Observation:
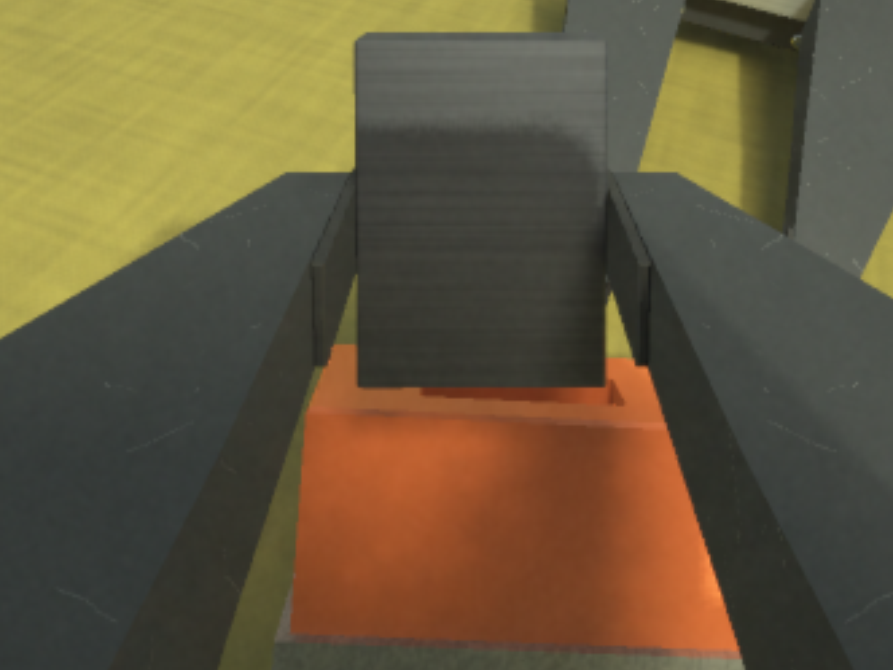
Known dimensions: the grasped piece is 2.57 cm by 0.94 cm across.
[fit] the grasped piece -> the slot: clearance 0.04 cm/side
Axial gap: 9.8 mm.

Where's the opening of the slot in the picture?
(520, 387)
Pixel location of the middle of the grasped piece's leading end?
(481, 367)
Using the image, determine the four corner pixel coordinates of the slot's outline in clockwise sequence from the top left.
(422, 369), (612, 378), (627, 406), (419, 396)
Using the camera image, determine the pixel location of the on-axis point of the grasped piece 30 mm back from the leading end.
(481, 90)
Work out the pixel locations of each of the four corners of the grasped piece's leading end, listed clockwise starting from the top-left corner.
(367, 348), (595, 348), (606, 388), (356, 388)
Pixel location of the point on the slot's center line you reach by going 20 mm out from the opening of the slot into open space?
(529, 234)
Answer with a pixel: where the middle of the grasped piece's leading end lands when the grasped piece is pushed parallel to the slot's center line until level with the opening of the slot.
(475, 461)
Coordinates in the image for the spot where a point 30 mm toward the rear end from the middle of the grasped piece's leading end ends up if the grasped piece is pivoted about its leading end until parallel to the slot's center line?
(497, 88)
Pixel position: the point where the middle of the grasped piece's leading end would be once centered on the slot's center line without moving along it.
(524, 311)
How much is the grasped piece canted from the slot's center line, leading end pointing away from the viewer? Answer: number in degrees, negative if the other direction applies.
8
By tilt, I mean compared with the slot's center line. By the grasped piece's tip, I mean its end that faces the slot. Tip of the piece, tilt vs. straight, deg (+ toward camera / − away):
-8°
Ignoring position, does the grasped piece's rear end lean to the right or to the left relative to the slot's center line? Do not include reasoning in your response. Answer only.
left
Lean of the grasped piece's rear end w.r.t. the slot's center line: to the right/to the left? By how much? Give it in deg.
left, 3°
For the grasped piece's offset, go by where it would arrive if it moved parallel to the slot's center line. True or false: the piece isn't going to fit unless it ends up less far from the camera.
False
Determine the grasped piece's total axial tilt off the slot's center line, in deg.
8°
